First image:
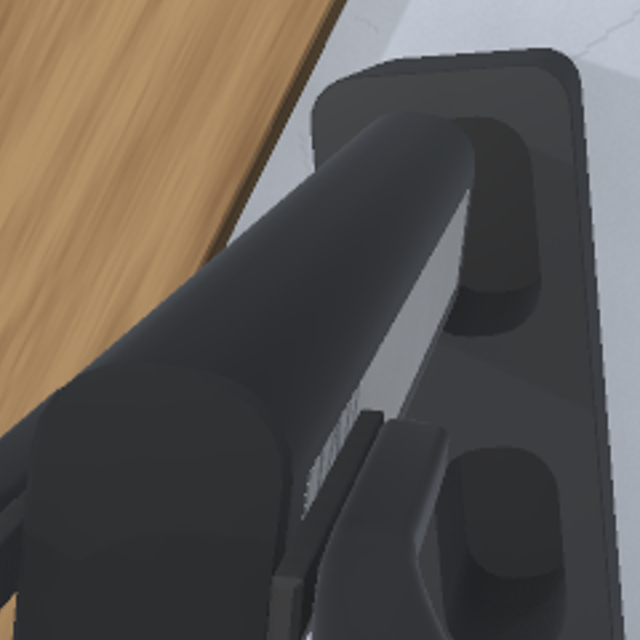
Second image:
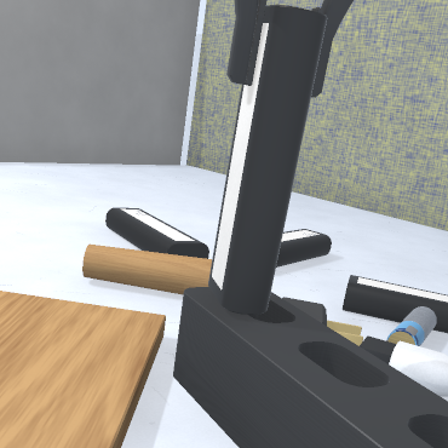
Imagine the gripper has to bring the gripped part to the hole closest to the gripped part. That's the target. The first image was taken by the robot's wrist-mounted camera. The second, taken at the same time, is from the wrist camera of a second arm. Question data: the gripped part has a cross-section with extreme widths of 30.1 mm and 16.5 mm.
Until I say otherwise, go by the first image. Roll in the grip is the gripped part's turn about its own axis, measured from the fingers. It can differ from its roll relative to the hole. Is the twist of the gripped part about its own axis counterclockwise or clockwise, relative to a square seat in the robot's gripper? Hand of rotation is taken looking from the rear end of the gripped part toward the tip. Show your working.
Across its tip, its midline runs from [353, 210] to [464, 225]
Square in the fingers, that would run from [353, 212] to [464, 224]
So it's rolled about 2° clockwise
Final answer: clockwise
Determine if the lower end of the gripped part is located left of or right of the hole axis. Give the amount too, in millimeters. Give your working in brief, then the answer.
Tip at [408, 218], hole at [473, 227]
Gap along the axis ≈ 2.7 mm
Pushed straight in, it lands at [412, 214]
Its miss has a component of 61.2 px left
Scale that way ≈ 7.09 px/mm
Offset = 61.2 / 7.09 = 8.6 mm
Final answer: left, 8.6 mm
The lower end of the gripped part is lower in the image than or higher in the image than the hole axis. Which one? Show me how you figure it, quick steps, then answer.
Tip at [408, 218], hole at [473, 227]
Gap along the axis ≈ 2.7 mm
Pushed straight in, it lands at [412, 214]
Its miss has a component of 13.4 px up in the image
Scale that way ≈ 7.0 px/mm
Offset = 13.4 / 7.0 = 1.9 mm
Final answer: higher
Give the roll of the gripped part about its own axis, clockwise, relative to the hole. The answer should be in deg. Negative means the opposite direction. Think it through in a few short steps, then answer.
Across its tip, its midline runs from [353, 210] to [464, 225]
Matched to the hole, that would run from [353, 222] to [464, 213]
So it's rolled about 13° clockwise
Final answer: 13
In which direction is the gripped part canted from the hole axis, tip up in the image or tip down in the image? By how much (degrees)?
up, 3°
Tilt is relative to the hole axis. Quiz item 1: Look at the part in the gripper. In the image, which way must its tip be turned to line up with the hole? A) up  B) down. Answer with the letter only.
B
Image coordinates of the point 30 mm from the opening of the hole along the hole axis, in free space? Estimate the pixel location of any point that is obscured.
[440, 281]
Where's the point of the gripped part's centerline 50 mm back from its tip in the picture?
[319, 346]
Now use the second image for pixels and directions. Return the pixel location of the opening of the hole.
[259, 306]
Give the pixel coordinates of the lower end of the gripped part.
[236, 297]
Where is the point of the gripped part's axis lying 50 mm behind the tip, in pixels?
[262, 156]
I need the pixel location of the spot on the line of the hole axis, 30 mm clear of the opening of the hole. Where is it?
[273, 225]
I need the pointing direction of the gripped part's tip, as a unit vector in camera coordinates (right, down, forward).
[-0.18, 0.93, 0.33]
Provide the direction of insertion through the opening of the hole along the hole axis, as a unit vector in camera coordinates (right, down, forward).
[-0.16, 0.94, 0.29]
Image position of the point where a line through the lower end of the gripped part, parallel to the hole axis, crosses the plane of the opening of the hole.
[235, 305]
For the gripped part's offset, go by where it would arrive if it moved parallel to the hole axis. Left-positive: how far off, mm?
8.5 mm
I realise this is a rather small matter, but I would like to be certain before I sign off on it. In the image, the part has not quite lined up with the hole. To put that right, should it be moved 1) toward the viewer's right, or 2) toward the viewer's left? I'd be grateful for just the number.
1
